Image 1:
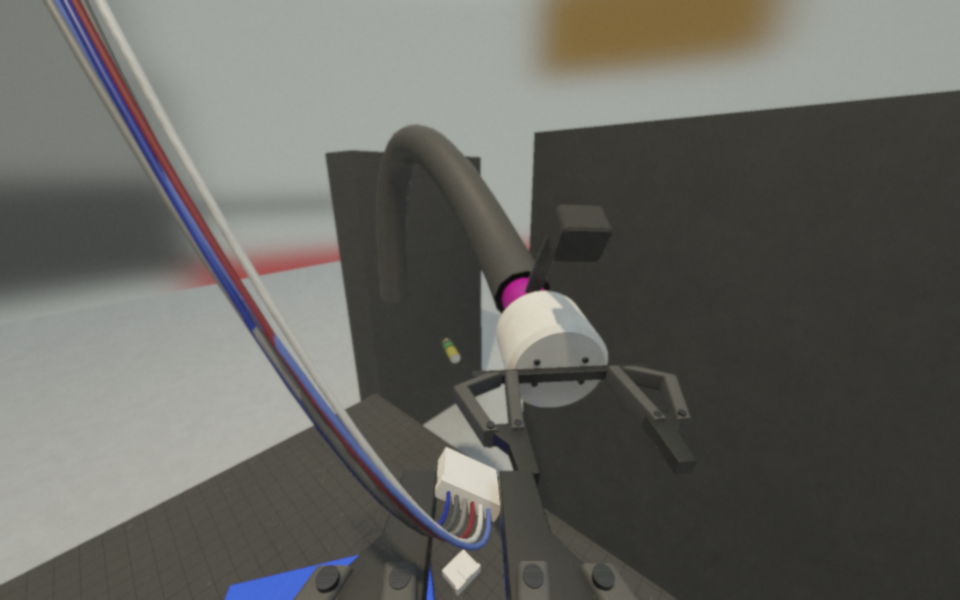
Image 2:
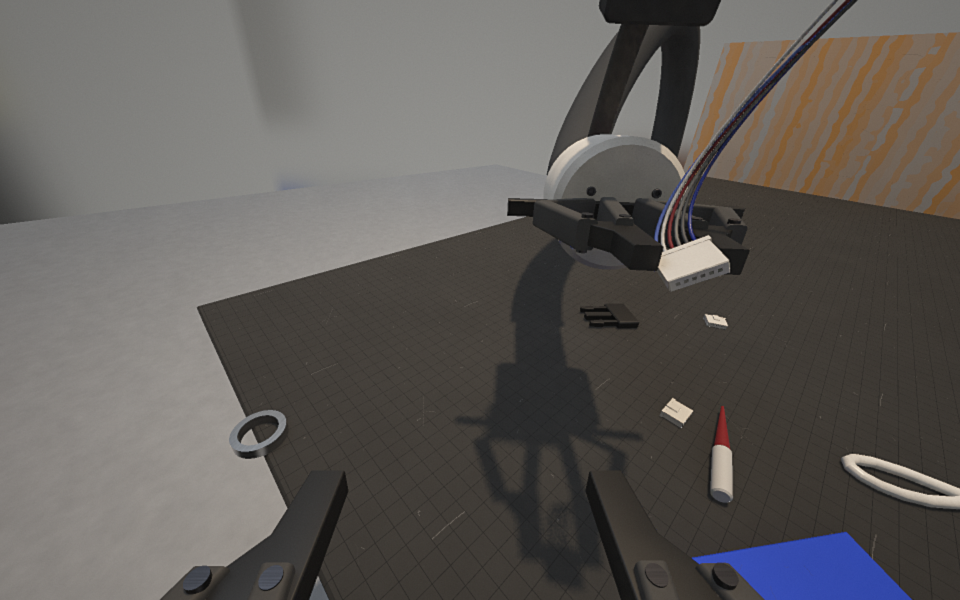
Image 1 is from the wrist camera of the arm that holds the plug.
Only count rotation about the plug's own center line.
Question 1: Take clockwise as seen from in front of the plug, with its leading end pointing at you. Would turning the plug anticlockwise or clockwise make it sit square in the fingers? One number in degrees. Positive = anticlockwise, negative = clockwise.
-28

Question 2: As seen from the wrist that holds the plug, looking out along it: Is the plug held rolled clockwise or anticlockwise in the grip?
Clockwise

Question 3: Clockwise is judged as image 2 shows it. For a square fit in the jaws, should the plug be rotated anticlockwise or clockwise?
Clockwise

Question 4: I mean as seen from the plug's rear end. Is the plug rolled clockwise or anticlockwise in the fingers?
Clockwise
